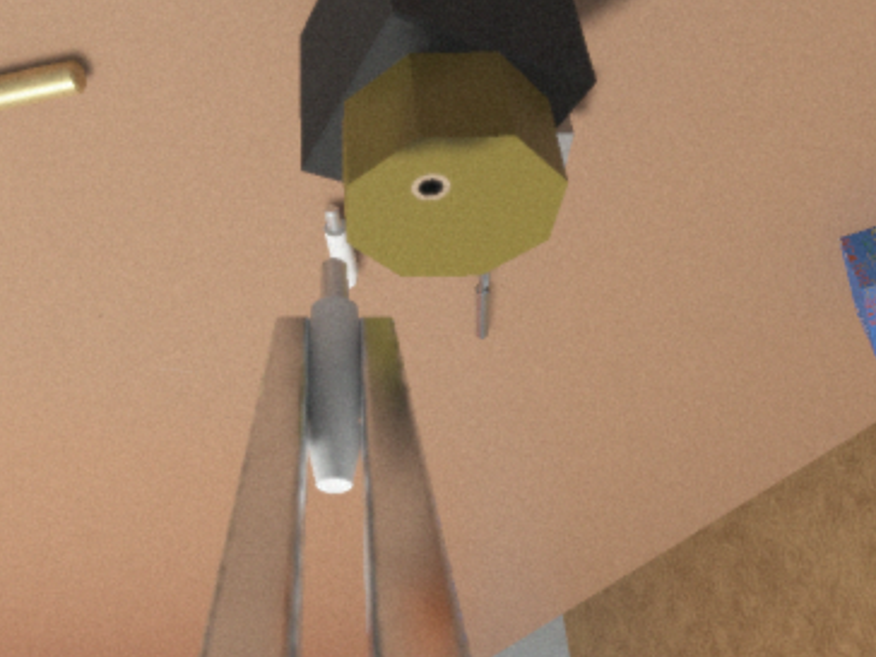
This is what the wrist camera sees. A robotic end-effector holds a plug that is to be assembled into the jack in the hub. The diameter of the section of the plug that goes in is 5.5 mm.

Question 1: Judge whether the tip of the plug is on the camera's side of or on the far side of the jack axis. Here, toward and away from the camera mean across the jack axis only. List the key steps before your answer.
Tip at [334, 263], jack at [430, 187]
Gap along the axis ≈ 28.4 mm
Pushed straight in, it lands at [330, 160]
Its miss has a component of 35.9 px towards the camera
Scale that way ≈ 3.06 px/mm
Offset = 35.9 / 3.06 = 11.7 mm
Answer: camera's side

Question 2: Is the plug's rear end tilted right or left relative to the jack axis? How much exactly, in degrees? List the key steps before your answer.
Tip at [334, 263]
30 mm back along its center line: [334, 397]
If it were straight, that would be at [339, 395]
The difference has a component of 5.0 px left
At about 5.49 px/mm, that's 5.0 / 5.49 = 0.9 mm
Its rear end leans asin(0.9 / 30) = 2° that way, so its tip points right
Answer: left, 2°

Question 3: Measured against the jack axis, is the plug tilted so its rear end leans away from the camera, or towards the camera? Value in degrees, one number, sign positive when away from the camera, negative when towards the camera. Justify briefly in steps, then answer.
If it were straight, the plug would be seen about 53° from end-on
It's seen about 54° from end-on
Its rear end leans 54 - 53 = 1° away from the camera, so its tip points towards the camera
Answer: 1

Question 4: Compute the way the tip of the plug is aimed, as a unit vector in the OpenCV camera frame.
[0.00, -0.84, 0.55]

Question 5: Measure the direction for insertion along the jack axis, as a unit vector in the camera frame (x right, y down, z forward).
[-0.03, -0.82, 0.57]

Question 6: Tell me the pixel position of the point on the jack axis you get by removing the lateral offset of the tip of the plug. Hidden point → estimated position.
[442, 288]
